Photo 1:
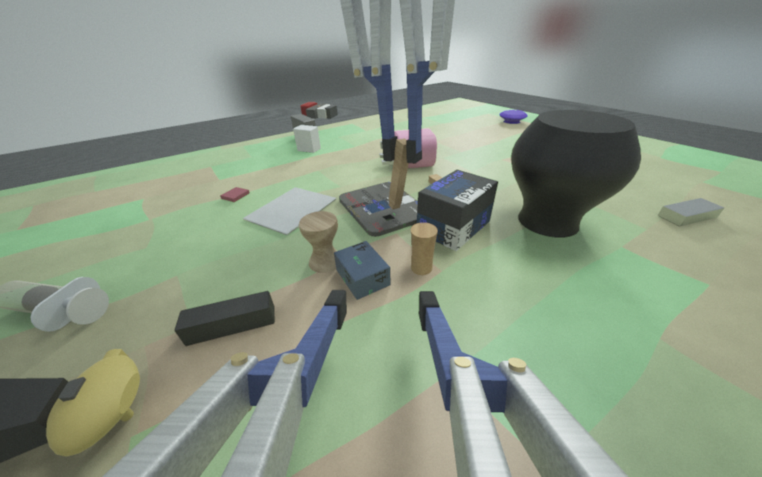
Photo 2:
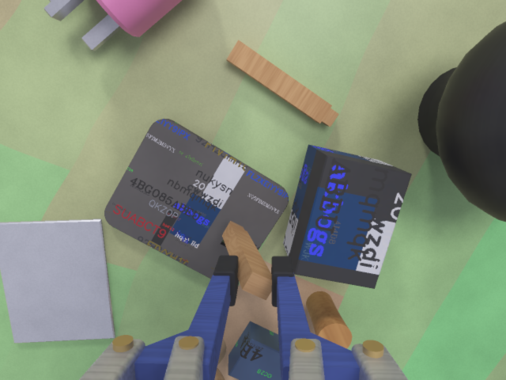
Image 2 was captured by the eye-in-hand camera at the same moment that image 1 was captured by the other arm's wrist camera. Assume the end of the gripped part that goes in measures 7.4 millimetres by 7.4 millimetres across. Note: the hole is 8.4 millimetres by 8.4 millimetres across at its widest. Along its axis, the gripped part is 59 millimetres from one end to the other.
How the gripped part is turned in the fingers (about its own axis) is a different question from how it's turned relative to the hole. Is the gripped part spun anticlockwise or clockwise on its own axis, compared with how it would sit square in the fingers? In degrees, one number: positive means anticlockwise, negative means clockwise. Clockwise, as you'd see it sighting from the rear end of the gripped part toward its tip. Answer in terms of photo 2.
-31
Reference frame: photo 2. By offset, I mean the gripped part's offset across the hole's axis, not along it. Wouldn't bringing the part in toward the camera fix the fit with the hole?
No
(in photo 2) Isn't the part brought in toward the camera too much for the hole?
Yes
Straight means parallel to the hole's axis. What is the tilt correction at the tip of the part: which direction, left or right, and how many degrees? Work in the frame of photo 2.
Right, 9°
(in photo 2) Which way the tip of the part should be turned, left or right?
It should be turned to the right.
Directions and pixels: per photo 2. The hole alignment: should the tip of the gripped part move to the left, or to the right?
left
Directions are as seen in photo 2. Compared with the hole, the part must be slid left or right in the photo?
Left
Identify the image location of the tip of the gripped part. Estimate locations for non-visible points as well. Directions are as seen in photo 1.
(394, 206)
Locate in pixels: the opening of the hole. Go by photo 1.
(388, 217)
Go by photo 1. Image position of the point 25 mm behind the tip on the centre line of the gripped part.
(398, 181)
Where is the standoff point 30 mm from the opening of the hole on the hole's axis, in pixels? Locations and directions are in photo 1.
(388, 185)
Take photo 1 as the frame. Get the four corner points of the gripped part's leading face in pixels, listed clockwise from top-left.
(388, 205), (395, 203), (400, 208), (392, 209)
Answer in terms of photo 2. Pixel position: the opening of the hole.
(231, 241)
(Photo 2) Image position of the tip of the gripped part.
(232, 229)
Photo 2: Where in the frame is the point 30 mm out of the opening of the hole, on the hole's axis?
(231, 266)
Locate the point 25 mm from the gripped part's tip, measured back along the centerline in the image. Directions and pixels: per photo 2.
(242, 249)
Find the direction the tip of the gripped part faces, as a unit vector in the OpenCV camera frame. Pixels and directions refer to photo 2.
[-0.21, -0.24, 0.95]
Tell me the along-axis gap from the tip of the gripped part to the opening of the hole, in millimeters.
6.5
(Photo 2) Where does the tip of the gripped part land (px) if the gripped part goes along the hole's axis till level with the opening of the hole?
(232, 225)
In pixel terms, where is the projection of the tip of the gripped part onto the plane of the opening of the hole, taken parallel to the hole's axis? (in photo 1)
(394, 213)
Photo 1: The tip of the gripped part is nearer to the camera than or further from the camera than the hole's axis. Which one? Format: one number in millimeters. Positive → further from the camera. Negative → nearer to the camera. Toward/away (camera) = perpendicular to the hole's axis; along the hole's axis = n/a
7.0
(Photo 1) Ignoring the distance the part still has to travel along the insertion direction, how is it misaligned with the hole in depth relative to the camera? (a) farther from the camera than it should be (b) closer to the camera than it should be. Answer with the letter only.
a
